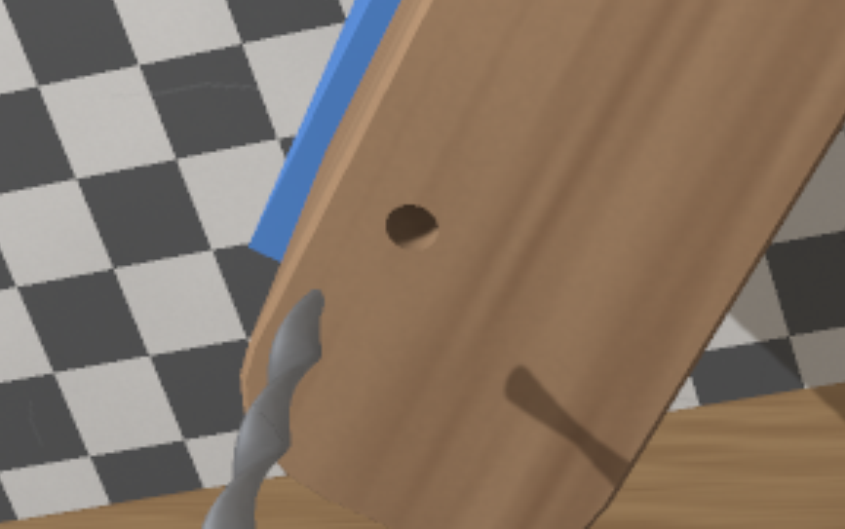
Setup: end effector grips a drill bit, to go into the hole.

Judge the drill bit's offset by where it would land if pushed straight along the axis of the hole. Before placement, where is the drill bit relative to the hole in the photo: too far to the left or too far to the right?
It's too far to the left.

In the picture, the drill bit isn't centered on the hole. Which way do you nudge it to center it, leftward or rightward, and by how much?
Rightward, 5.1 mm

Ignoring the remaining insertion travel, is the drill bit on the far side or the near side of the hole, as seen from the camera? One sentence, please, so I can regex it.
It is on the far side.

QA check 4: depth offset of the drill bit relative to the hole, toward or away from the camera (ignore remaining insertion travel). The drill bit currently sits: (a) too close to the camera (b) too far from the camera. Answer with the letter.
b

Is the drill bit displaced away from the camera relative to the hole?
Yes
